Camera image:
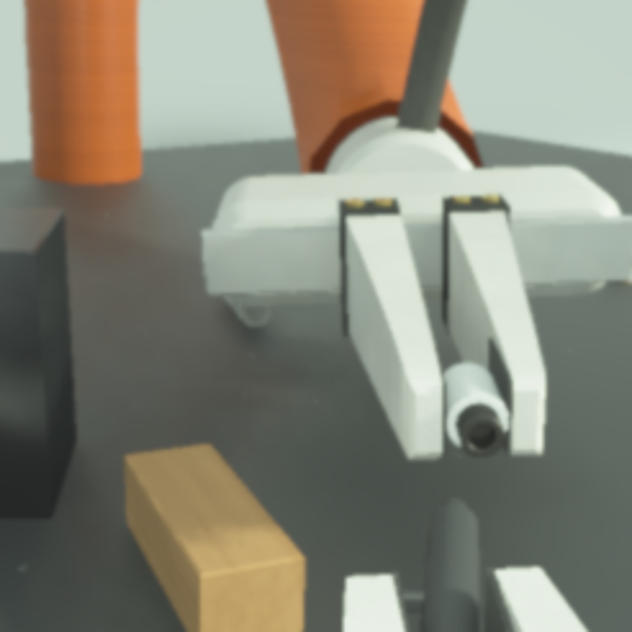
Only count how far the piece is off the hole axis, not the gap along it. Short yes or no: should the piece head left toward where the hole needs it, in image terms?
No
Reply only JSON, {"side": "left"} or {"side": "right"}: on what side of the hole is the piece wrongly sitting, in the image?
{"side": "left"}
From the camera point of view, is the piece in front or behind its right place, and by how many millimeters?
Behind, 1.9 mm
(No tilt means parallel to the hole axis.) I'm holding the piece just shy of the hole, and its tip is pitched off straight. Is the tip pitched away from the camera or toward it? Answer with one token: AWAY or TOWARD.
AWAY
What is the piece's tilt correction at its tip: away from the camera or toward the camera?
The tip needs 2.9° toward the camera.
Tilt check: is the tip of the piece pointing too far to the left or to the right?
right
